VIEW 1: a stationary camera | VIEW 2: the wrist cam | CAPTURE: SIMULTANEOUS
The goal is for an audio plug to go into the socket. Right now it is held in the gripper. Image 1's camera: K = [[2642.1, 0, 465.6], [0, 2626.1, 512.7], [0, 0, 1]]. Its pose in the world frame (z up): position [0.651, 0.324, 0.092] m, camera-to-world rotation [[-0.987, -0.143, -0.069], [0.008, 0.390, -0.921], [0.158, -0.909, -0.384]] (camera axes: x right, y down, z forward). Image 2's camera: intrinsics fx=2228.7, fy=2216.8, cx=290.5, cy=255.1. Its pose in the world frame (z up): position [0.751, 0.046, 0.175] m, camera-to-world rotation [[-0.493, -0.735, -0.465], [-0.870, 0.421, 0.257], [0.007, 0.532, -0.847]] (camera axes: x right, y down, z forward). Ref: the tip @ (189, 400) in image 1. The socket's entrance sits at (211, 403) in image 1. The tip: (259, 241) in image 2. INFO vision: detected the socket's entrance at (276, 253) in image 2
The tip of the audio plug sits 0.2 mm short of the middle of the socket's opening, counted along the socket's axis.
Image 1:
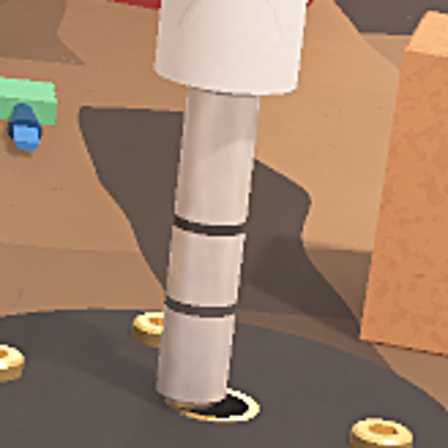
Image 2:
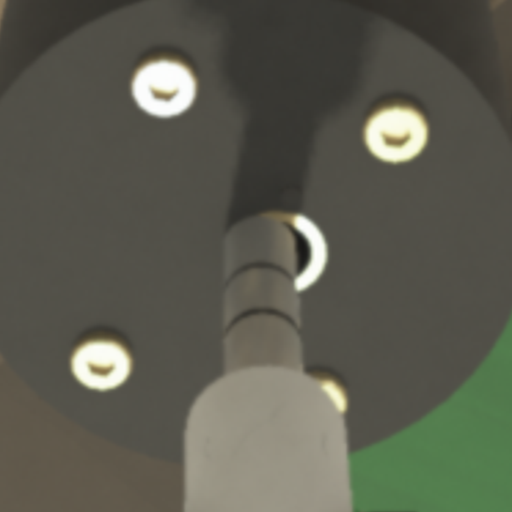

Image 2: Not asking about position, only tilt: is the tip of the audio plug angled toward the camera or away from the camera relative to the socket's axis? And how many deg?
away, 2°
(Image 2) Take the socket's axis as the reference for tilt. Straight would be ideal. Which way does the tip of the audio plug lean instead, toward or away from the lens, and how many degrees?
Away from the lens, 2°
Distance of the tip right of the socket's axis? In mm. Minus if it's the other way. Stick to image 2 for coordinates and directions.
-1.5
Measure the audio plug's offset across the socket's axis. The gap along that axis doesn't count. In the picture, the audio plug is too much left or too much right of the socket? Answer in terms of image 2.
Too much left
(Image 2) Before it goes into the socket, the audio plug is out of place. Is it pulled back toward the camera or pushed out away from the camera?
Pulled back
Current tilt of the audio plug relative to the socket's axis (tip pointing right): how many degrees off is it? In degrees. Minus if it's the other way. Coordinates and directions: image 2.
-1
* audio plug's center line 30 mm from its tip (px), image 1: (225, 76)
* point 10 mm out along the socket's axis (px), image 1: (224, 300)
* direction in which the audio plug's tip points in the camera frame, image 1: [-0.14, 0.93, 0.35]
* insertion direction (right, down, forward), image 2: [-0.01, -0.53, 0.85]
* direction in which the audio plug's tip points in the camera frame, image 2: [-0.03, -0.50, 0.86]
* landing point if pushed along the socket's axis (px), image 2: (259, 240)
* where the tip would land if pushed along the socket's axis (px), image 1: (189, 403)
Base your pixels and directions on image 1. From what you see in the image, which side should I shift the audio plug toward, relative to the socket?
The right
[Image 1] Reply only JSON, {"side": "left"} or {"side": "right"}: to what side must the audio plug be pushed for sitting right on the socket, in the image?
{"side": "right"}
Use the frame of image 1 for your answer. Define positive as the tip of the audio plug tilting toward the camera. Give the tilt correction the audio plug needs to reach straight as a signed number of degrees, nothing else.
-2
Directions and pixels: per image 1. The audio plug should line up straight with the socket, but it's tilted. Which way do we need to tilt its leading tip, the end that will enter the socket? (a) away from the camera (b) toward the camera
a
